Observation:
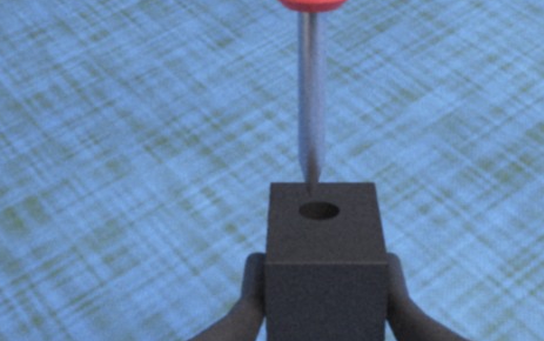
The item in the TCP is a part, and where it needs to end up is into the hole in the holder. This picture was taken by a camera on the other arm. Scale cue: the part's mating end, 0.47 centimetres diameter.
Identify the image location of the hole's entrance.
x=319, y=210
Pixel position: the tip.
x=311, y=196
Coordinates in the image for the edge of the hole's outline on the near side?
x=319, y=220
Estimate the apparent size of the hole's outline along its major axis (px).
41 px
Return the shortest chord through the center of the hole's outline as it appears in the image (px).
19 px
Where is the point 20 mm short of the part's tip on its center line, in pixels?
x=312, y=85
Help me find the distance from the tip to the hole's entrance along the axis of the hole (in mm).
2.3 mm
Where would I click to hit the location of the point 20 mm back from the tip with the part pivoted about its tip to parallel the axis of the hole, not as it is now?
x=312, y=85
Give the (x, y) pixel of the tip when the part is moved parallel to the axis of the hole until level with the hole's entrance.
x=311, y=208
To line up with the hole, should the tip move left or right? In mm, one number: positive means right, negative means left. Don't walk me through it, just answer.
1.3
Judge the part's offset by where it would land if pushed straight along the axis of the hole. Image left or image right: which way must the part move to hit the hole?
Image right
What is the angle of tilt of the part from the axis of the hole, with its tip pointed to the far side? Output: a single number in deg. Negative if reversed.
0
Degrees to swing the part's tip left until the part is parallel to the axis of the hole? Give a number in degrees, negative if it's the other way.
0
